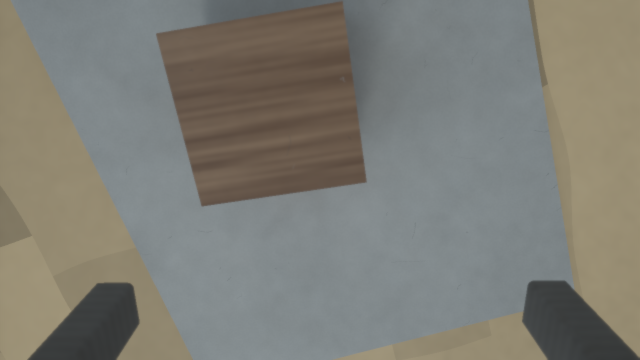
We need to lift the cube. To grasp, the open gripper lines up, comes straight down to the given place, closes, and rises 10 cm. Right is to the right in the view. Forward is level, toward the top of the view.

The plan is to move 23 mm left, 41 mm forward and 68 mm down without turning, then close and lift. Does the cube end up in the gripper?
Yes
